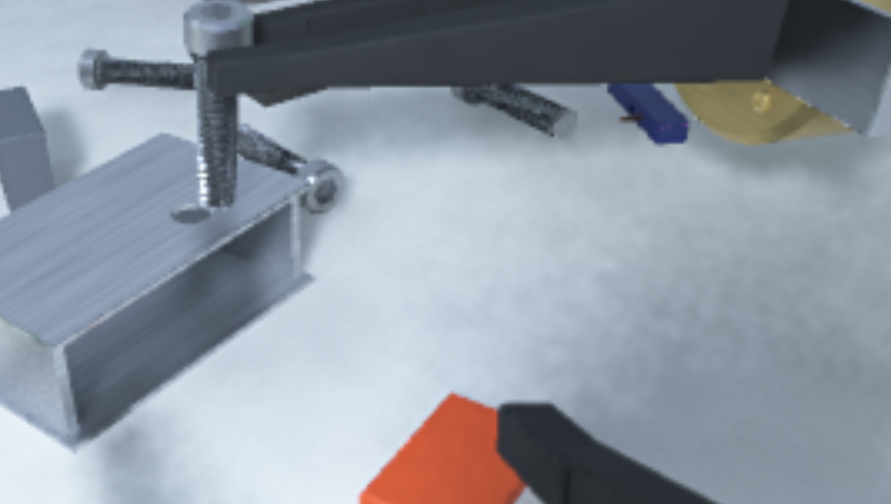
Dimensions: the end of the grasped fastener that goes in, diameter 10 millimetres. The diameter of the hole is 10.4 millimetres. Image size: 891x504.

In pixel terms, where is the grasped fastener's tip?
(216, 199)

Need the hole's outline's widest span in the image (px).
41

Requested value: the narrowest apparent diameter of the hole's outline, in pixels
20

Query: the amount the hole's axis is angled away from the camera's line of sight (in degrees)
61

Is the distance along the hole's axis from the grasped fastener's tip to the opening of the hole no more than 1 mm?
No

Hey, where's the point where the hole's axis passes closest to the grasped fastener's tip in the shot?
(189, 199)

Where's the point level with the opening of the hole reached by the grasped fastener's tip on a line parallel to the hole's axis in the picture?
(217, 214)

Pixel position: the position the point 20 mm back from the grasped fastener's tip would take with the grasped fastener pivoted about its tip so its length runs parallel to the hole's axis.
(210, 125)

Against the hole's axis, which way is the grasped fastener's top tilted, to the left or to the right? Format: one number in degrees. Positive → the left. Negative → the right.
-4

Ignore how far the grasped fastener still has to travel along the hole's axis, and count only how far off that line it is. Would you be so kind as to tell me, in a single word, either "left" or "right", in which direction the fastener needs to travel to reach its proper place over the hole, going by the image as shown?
left

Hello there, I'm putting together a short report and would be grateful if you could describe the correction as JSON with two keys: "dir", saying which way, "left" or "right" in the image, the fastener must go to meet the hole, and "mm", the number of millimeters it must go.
{"dir": "left", "mm": 6.6}

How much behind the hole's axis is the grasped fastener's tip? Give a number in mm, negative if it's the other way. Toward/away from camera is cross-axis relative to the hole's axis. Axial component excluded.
-1.7

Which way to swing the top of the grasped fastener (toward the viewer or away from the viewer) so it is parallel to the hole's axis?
Away

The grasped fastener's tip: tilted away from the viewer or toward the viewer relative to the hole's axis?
Away
